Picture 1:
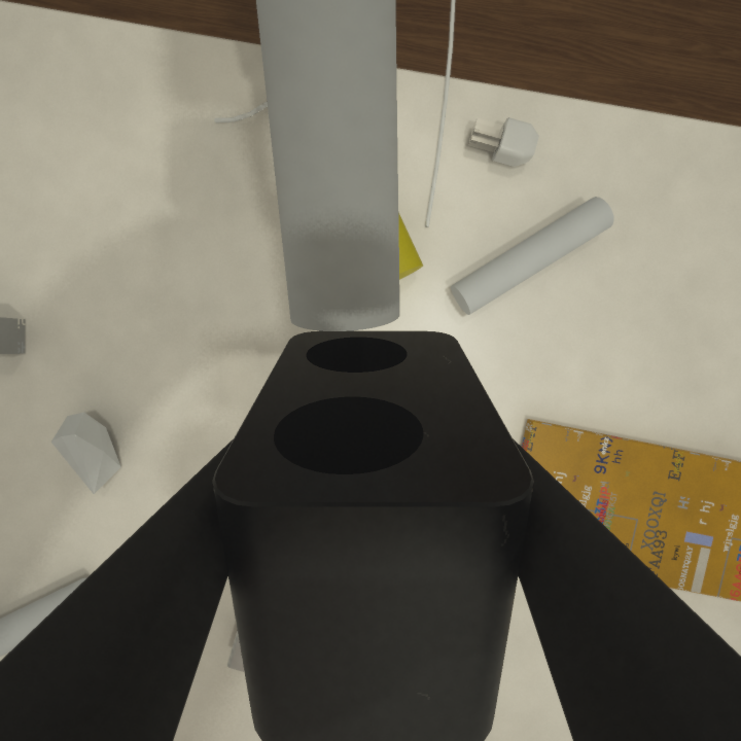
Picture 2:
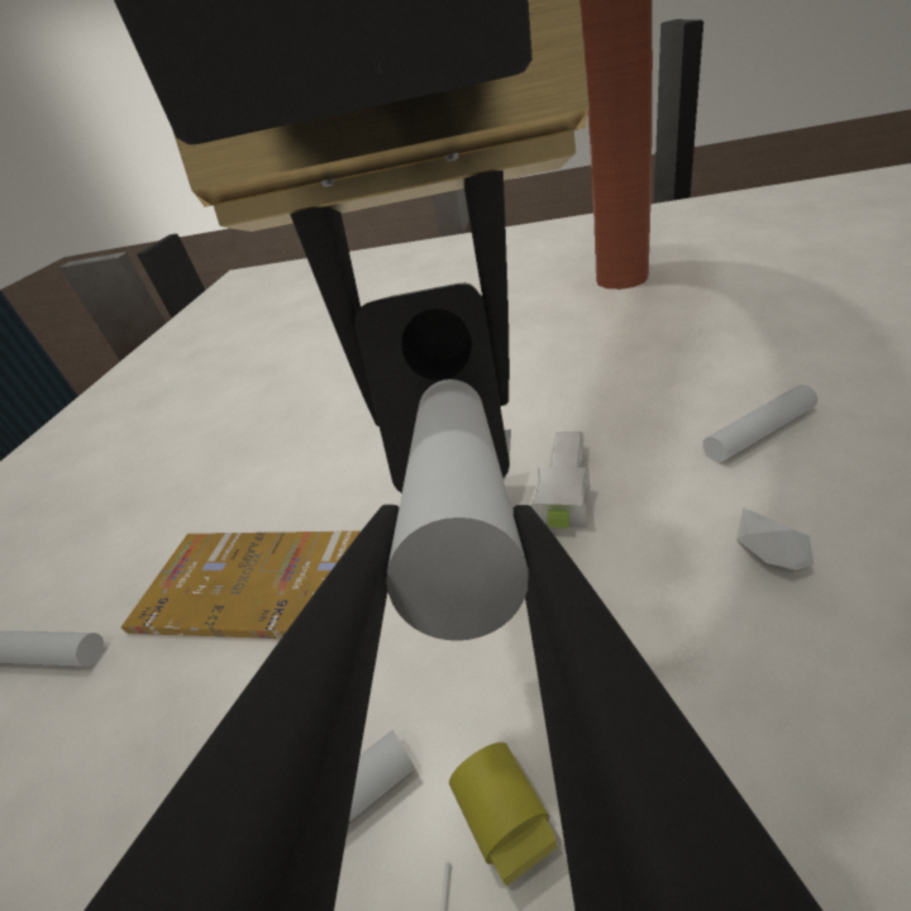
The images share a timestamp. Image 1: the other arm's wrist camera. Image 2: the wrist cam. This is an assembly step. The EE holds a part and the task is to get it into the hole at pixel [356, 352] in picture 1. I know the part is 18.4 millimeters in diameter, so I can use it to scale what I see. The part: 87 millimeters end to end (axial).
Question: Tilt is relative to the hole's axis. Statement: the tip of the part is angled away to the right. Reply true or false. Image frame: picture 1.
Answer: true
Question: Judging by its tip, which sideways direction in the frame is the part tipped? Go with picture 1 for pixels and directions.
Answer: Right
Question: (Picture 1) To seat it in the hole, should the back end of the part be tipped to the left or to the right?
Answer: right
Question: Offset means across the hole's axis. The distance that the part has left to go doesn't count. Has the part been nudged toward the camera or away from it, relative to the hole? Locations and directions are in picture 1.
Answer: Toward it
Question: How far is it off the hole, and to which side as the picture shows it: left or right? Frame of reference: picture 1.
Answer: 2 mm to the left
